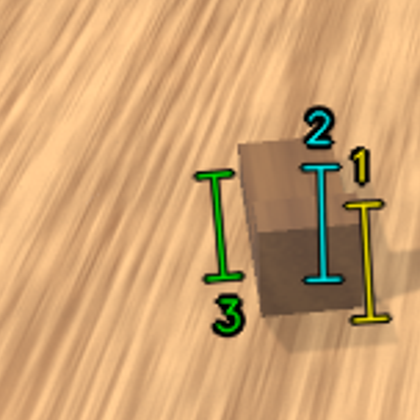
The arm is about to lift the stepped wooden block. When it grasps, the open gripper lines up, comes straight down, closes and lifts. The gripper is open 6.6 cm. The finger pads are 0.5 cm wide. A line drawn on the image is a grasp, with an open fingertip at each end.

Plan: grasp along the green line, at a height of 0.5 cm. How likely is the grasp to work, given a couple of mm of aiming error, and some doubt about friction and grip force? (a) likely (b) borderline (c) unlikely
c
